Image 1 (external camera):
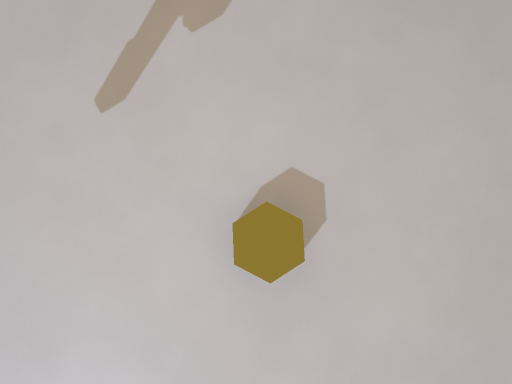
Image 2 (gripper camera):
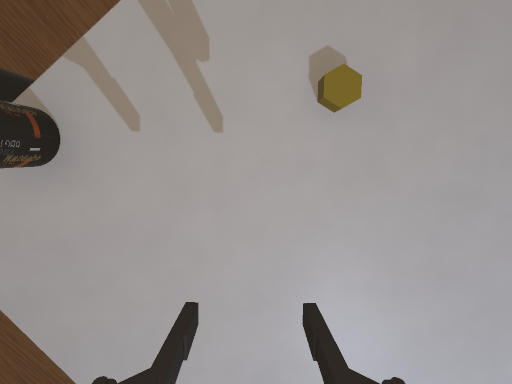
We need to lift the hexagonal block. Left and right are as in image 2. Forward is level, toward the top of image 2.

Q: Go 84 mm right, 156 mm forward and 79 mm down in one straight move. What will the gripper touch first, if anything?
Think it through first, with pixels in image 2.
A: Path of the gripper's tip: (250, 313) to (364, 58)
Height above the table: 127 mm to 48 mm
Nothing is in the way.
Answer: Nothing
